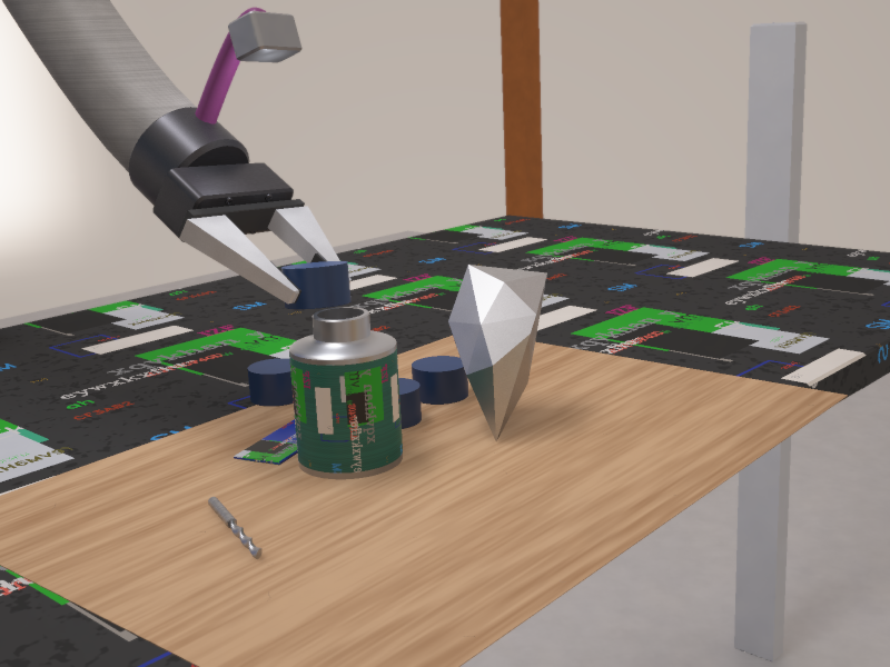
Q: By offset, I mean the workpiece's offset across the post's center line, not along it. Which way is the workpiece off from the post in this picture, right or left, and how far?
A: Left, 12.9 mm

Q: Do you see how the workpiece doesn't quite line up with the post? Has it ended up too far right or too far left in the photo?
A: It's ended up too far left.

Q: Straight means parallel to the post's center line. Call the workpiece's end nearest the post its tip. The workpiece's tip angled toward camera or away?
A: toward

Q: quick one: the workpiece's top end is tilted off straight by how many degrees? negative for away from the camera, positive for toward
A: -7°

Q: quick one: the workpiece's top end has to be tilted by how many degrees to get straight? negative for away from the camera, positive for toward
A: +7°

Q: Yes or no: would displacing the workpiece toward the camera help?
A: Yes

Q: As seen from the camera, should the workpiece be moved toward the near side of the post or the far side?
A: near
